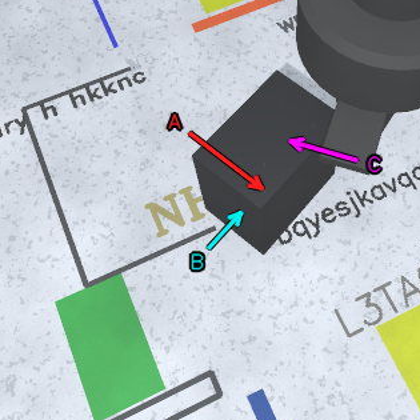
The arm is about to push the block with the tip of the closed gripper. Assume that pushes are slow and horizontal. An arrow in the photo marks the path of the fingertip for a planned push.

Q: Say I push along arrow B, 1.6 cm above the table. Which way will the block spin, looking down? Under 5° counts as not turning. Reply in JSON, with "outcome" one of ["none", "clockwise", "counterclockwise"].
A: {"outcome": "none"}
